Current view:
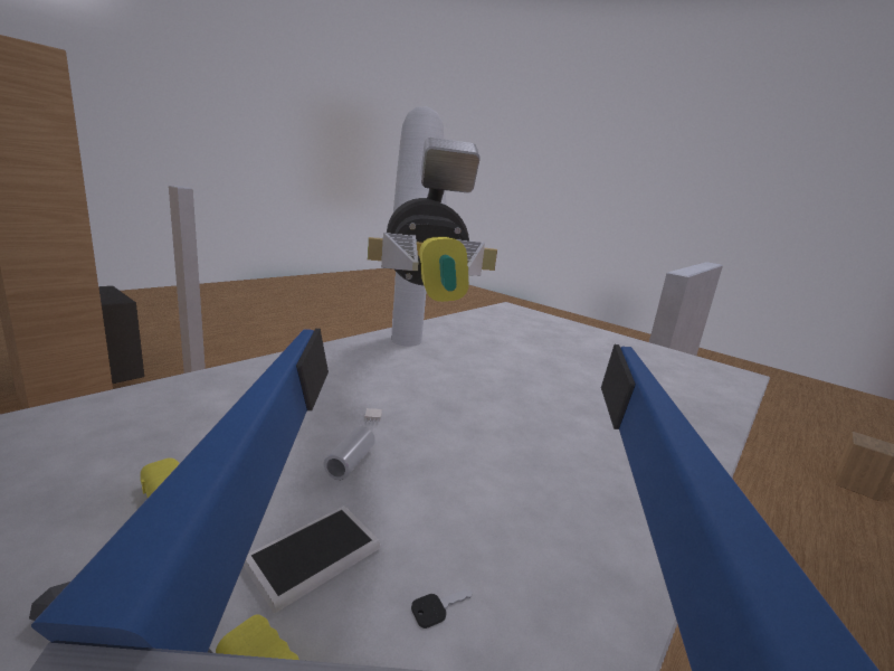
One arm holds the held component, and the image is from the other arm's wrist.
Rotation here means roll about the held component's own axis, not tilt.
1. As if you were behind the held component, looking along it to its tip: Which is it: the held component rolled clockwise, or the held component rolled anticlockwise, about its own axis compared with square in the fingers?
Clockwise
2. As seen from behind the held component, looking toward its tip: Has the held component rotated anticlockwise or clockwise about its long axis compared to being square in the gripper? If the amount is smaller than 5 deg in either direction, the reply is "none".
Clockwise
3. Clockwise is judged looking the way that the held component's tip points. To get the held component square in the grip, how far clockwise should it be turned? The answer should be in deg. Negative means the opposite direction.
-10
